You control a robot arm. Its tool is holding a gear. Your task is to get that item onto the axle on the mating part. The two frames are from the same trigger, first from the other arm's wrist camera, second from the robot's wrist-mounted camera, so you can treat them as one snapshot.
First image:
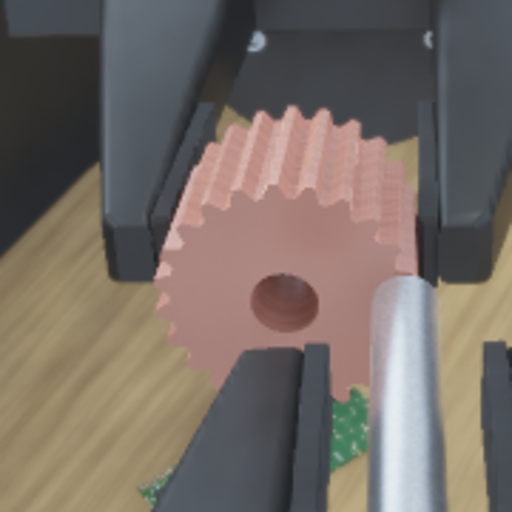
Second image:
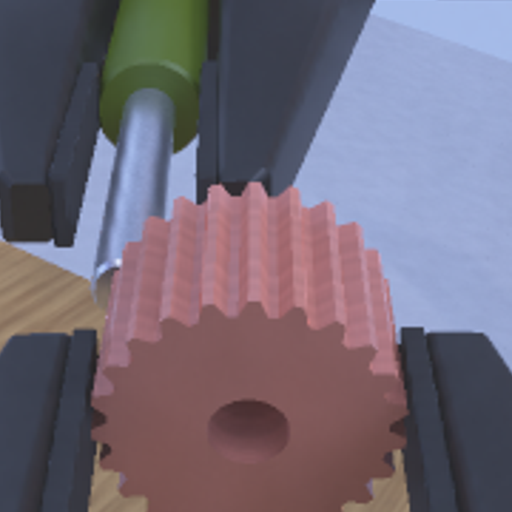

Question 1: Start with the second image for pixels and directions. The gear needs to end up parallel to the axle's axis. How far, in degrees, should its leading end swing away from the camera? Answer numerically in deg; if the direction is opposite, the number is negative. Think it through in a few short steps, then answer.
If it were straight, the gear would be seen about 31° from end-on
It's seen about 35° from end-on
Its back end leans 35 - 31 = 4° further from the camera, so its leading end points nearer to the camera
=> 4

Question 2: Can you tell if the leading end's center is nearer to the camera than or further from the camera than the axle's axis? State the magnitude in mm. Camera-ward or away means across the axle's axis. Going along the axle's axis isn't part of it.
0.0 mm

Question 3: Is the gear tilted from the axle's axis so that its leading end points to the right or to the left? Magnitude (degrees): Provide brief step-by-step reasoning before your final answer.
Leading end at [250, 303]
10 mm back along its center line: [249, 365]
If it were straight, that would be at [251, 360]
The difference has a component of 2.1 px to the left
At about 10.97 px/mm, that's 2.1 / 10.97 = 0.2 mm
Its back end leans asin(0.2 / 10) = 1° that way, so its leading end points to the right
=> right, 1°

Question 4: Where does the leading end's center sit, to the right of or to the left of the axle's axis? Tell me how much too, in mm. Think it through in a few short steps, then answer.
Leading end at [250, 303], axle at [124, 291]
Gap along the axis ≈ 0.9 mm
Pushed straight on, it lands at [250, 298]
Its miss has a component of 126.2 px to the right
Scale that way ≈ 10.18 px/mm
Offset = 126.2 / 10.18 = 12.4 mm
=> right, 12.4 mm
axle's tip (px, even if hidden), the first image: [405, 300]
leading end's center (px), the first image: [284, 303]
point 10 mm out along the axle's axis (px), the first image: [404, 247]
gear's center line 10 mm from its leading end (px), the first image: [293, 255]
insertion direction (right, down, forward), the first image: [0.03, 0.48, -0.87]
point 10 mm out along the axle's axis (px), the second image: [116, 346]
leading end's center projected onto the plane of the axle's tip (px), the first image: [283, 308]
